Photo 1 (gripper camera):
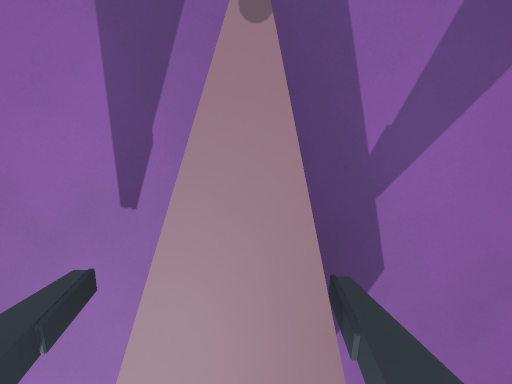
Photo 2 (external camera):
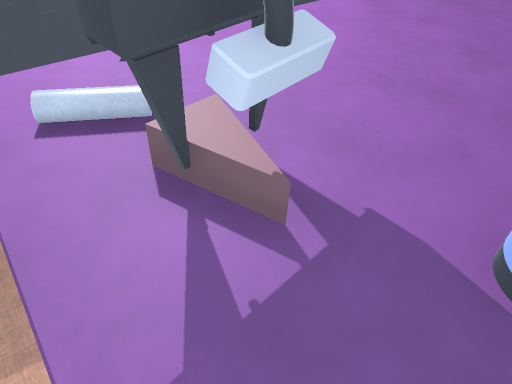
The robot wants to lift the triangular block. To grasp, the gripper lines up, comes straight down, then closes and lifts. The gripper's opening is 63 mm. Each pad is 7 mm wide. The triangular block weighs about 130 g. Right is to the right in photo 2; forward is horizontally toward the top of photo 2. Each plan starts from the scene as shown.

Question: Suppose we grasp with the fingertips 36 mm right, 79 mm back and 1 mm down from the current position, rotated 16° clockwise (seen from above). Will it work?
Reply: No.

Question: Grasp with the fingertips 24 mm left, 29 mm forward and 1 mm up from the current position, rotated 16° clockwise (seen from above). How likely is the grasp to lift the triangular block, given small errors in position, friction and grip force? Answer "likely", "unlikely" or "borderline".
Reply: borderline
